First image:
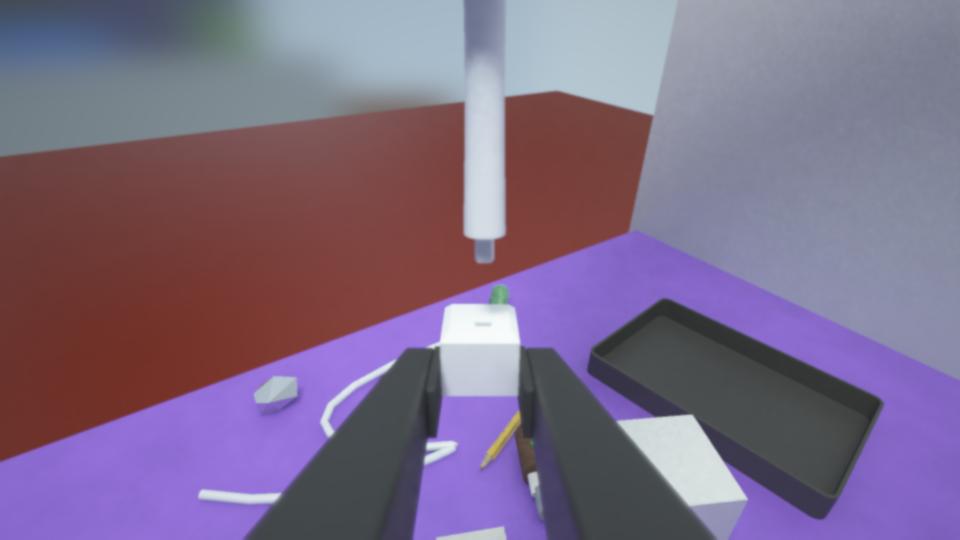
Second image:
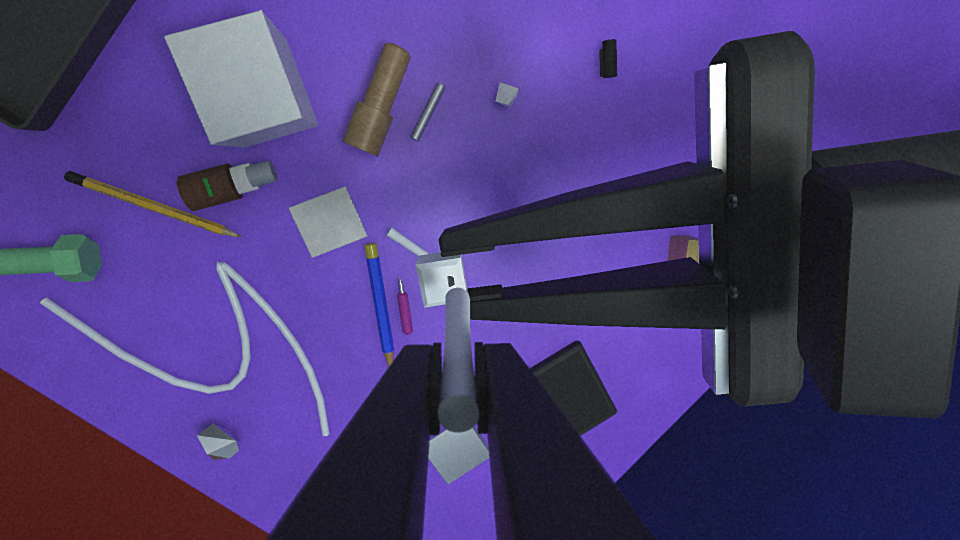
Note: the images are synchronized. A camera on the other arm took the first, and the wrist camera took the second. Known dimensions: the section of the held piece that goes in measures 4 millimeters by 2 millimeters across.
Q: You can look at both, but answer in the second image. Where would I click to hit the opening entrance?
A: (451, 281)
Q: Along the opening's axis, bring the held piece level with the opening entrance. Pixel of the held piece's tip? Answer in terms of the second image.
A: (457, 279)
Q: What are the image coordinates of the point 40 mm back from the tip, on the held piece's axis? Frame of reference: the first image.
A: (484, 54)
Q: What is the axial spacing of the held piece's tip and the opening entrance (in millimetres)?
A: 16.6 mm
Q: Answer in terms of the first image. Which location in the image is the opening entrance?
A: (483, 324)
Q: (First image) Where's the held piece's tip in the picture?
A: (484, 261)
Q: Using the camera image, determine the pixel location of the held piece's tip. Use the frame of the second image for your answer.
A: (457, 293)
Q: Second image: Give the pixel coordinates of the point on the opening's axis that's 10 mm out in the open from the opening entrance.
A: (450, 289)
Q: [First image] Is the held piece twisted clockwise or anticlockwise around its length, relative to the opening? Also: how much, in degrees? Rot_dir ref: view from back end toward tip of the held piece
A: Anticlockwise, 1°
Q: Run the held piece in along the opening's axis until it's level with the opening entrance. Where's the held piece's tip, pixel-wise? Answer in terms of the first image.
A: (484, 330)
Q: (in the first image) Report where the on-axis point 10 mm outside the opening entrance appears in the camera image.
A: (483, 284)
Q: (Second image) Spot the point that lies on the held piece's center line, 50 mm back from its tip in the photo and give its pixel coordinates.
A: (458, 358)
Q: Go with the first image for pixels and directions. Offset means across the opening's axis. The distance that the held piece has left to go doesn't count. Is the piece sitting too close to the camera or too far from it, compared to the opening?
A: Too close
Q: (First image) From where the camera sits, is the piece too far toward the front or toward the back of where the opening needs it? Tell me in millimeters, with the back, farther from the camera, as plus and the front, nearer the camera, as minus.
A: -2.6 mm
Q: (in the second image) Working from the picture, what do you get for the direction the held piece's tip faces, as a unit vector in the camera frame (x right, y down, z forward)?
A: [-0.05, -0.28, 0.96]
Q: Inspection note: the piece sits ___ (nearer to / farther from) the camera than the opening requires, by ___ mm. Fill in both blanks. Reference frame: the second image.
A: Nearer to, 0.7 mm
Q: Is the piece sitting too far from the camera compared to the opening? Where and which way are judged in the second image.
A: No
